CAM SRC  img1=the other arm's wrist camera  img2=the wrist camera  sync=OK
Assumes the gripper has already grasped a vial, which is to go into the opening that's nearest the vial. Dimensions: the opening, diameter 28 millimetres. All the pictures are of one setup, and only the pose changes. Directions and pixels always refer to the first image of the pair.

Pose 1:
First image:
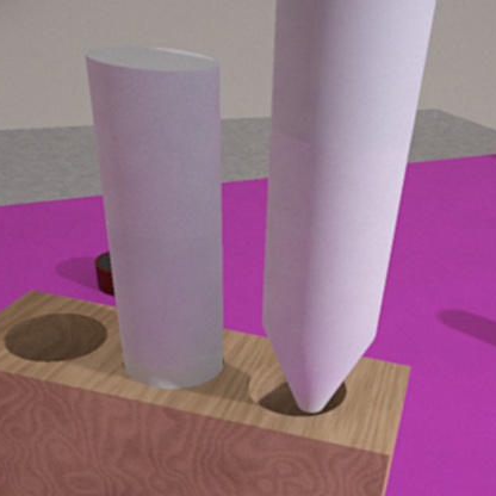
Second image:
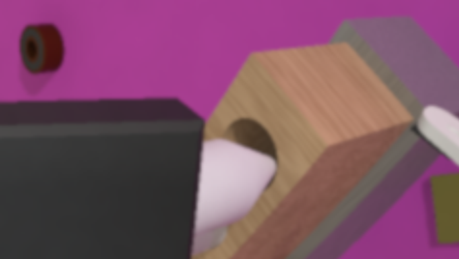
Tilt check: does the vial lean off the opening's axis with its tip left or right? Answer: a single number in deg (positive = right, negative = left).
-1

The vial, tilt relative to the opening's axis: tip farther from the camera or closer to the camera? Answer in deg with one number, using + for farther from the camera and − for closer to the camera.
+2
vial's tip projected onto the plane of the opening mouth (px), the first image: (310, 410)
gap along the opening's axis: 0.19 cm

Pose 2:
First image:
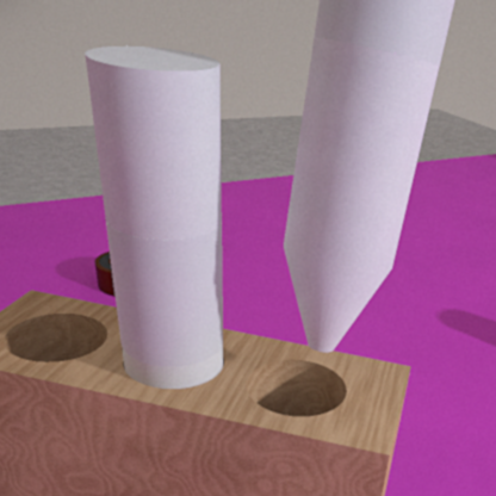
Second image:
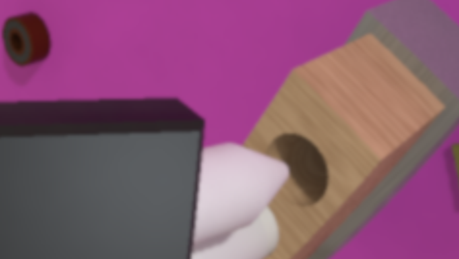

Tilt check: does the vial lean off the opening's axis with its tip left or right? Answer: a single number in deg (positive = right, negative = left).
-5

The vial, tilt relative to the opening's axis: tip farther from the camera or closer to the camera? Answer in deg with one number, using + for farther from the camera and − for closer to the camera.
-9
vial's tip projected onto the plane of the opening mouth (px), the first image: (316, 388)
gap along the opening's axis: 1.35 cm
